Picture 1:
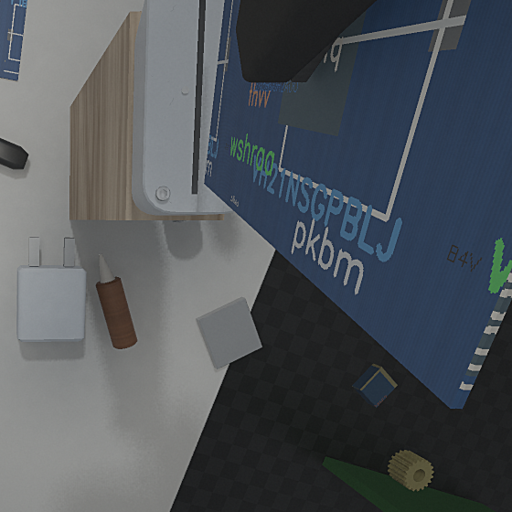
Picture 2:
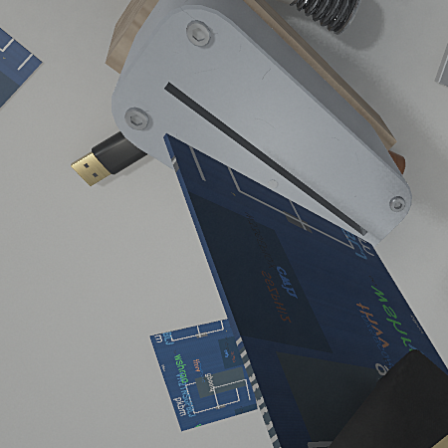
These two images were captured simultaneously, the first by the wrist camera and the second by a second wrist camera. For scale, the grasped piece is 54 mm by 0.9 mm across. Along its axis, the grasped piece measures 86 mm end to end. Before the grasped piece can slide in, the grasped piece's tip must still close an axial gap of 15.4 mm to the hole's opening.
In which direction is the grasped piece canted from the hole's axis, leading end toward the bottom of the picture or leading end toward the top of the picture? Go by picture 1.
up
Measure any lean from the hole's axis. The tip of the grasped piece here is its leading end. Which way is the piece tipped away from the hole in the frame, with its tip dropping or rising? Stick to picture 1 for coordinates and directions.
rising
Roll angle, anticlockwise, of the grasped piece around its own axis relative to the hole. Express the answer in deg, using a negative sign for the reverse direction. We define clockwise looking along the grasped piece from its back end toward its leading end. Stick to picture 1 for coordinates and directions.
0
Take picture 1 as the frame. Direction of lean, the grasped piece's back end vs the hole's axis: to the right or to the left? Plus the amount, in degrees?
0°
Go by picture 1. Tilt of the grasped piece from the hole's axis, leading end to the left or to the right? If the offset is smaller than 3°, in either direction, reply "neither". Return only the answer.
neither
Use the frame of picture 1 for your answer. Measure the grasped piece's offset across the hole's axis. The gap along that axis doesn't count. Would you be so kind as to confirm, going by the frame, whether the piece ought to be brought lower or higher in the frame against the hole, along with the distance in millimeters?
Lower, 0.8 mm
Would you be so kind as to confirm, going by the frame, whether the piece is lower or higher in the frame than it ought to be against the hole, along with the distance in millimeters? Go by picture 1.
Higher, 0.8 mm
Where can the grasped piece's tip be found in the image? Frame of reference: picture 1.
(218, 66)
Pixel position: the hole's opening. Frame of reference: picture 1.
(198, 90)
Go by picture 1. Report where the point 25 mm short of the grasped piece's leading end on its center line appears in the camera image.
(254, 61)
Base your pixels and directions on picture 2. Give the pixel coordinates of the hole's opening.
(282, 171)
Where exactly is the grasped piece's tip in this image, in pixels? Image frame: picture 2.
(290, 202)
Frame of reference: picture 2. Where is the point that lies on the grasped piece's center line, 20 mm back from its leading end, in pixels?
(328, 273)
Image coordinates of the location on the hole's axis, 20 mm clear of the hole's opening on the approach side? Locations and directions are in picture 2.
(294, 219)
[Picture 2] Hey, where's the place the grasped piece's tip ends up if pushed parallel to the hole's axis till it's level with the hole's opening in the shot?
(282, 166)
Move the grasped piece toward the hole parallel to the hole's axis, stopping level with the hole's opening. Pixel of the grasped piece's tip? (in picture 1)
(202, 86)
